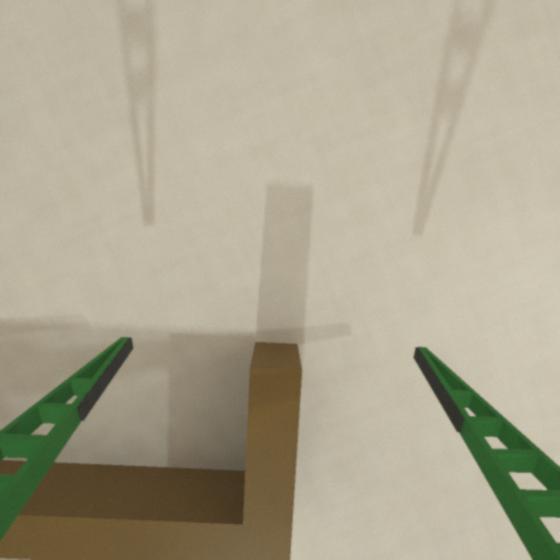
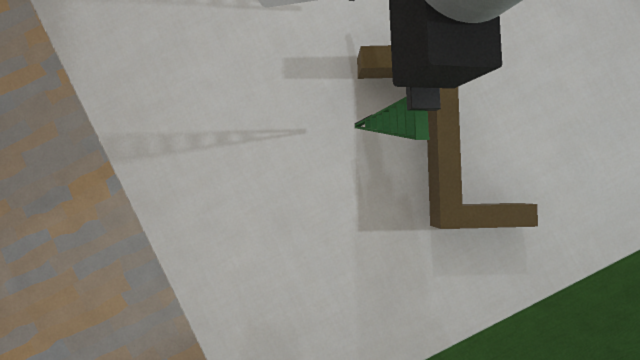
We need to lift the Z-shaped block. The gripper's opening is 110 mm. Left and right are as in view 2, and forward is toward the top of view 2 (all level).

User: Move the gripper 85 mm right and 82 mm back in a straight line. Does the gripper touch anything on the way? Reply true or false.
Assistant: true
